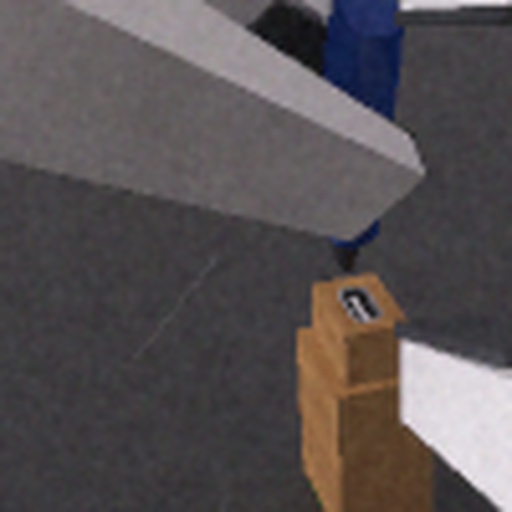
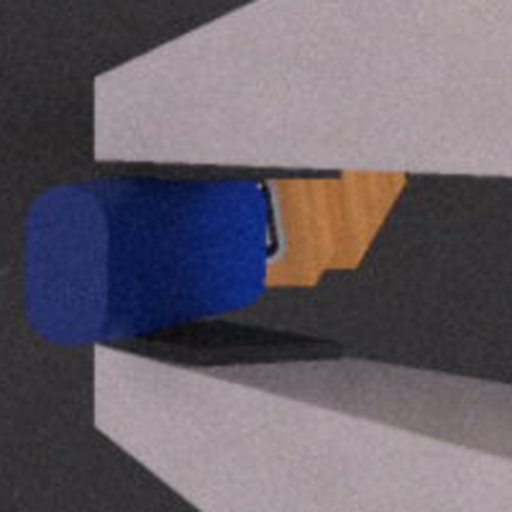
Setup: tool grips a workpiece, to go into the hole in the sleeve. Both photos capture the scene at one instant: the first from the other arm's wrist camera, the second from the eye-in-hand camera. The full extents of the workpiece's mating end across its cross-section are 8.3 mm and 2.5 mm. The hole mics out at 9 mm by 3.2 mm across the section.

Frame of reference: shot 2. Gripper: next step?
Tilt the workpiece's tail end 4° right and 21° down in the image, pivoting on its leading end. Move the workpiece 3 mm left and 3 mm down in the image. Then slide it straight in.
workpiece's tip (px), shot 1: (340, 248)
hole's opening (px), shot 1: (359, 303)
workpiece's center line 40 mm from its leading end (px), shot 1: (365, 29)
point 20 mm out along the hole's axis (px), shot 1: (354, 173)
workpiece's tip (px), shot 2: (255, 236)
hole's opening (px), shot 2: (259, 217)
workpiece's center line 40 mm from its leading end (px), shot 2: (88, 261)
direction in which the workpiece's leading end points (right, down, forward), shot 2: [0.42, 0.00, 0.91]
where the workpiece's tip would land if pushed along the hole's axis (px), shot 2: (285, 192)
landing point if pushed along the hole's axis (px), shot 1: (343, 317)
